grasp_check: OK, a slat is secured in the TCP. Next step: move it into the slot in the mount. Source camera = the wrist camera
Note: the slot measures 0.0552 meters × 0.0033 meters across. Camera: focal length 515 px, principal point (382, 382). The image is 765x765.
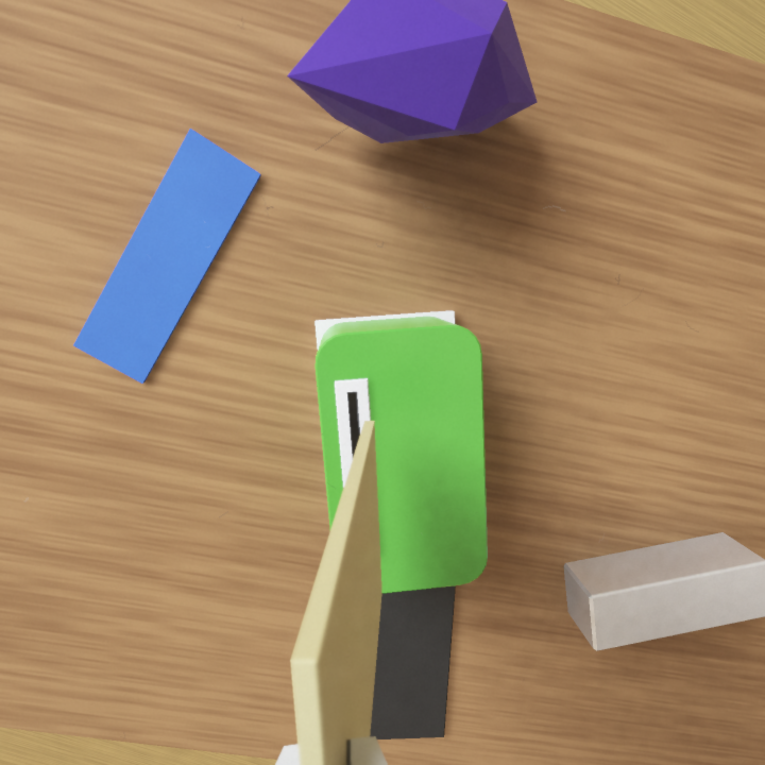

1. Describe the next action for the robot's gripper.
Swing the slat's rear end 8 degrees right, pivoting on its tip. Move the slat 3.3 mm left and 4.8 mm toward the camera. Then push it straight in.
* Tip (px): (373, 508)
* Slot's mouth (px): (358, 472)
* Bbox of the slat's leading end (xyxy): [364, 420, 382, 590]
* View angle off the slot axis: 21 degrees
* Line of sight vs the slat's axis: 25 degrees
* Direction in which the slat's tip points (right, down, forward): [0.05, -0.20, 0.98]
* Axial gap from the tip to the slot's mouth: 18.9 mm
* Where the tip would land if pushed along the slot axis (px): (370, 484)
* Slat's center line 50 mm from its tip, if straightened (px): (389, 613)
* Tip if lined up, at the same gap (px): (360, 495)
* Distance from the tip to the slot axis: 5.9 mm
